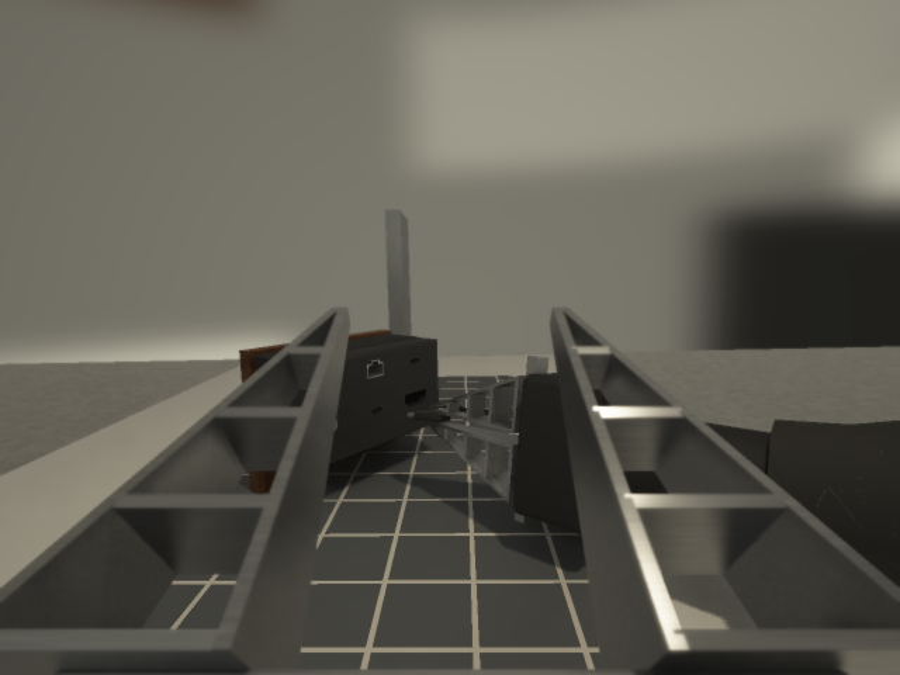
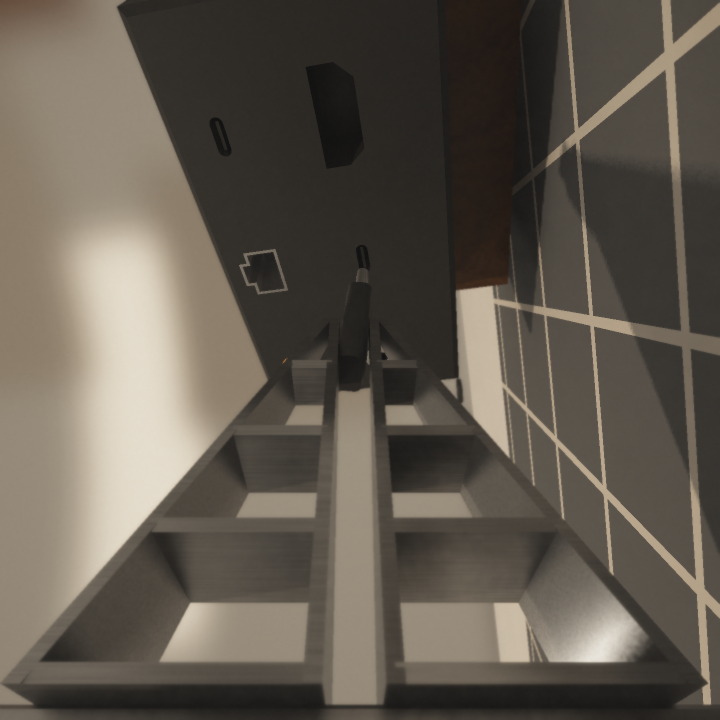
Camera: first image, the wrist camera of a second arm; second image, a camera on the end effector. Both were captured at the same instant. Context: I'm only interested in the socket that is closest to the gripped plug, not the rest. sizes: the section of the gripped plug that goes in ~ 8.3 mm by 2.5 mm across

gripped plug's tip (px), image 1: (411, 414)
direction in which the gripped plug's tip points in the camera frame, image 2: [0.10, -0.70, 0.70]
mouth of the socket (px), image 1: (377, 410)
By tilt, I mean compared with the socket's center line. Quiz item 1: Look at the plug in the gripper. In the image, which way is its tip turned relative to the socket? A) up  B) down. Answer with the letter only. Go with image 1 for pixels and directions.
B
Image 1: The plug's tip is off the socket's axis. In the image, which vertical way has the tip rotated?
Down
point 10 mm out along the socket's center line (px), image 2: (363, 281)
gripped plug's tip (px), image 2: (362, 282)
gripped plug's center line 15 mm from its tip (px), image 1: (429, 416)
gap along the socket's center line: 22.4 mm
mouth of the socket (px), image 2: (363, 259)
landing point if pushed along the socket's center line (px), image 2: (361, 230)
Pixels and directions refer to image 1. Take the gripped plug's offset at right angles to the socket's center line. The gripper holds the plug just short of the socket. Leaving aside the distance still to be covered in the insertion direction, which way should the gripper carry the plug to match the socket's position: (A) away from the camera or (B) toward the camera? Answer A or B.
B
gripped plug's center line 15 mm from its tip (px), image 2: (356, 326)
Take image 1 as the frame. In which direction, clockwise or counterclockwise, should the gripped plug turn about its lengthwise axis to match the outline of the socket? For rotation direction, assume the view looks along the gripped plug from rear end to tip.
counterclockwise
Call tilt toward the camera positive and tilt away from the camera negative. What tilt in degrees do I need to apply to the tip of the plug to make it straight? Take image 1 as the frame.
+3°
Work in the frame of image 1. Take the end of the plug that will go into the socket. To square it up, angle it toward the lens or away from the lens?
Toward the lens
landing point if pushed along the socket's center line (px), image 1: (386, 409)
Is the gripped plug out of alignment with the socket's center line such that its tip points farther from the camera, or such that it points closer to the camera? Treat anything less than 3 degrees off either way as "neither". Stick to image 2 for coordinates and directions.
neither
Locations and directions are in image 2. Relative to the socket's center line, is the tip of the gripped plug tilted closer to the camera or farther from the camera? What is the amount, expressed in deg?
1 degree closer
